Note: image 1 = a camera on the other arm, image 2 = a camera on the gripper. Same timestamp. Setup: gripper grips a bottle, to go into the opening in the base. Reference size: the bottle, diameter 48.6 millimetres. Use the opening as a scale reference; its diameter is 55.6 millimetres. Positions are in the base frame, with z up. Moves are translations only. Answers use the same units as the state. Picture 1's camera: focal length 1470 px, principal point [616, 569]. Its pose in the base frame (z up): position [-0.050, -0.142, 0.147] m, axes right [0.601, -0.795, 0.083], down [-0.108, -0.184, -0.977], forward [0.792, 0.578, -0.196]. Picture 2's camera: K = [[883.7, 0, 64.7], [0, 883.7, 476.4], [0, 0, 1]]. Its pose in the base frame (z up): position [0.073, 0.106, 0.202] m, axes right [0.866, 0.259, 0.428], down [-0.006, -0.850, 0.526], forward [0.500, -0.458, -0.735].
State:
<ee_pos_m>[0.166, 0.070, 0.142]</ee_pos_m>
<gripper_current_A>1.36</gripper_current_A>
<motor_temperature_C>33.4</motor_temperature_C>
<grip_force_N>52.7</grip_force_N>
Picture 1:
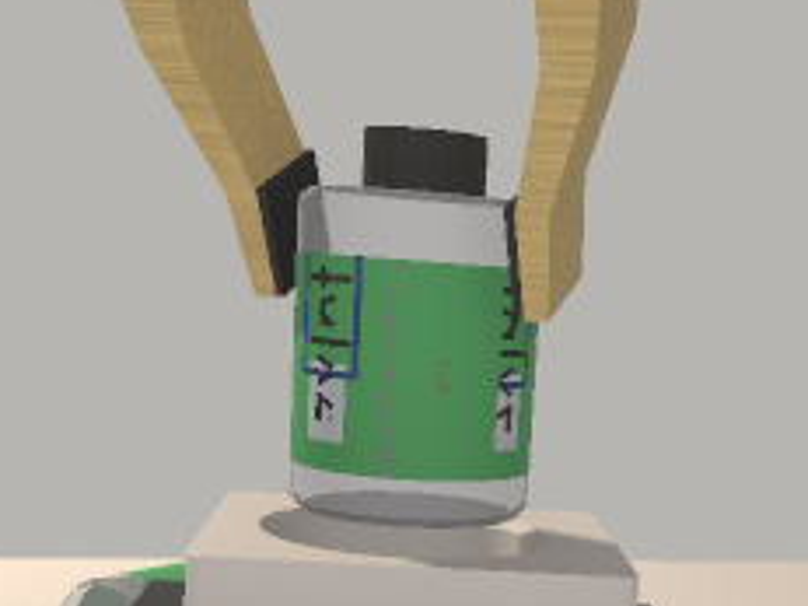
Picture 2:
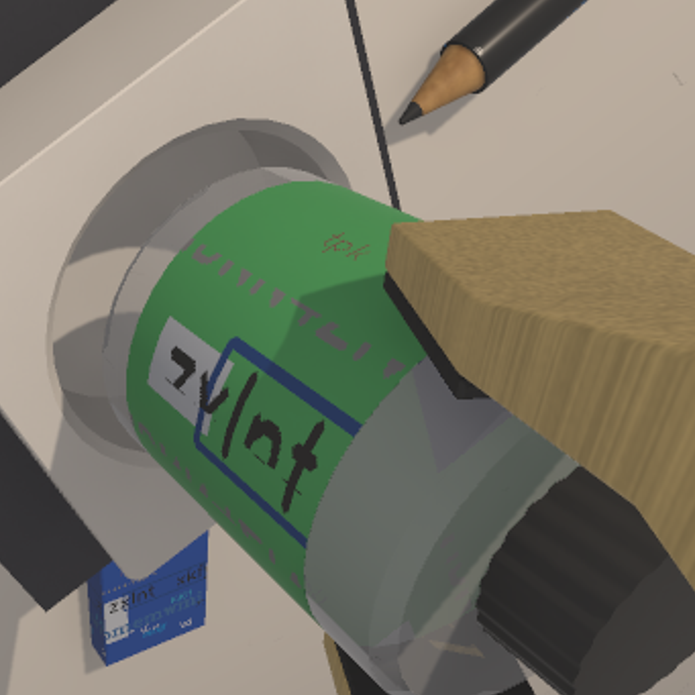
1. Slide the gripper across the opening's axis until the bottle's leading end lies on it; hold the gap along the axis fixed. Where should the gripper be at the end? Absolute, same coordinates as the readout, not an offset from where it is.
[0.165, 0.070, 0.142]
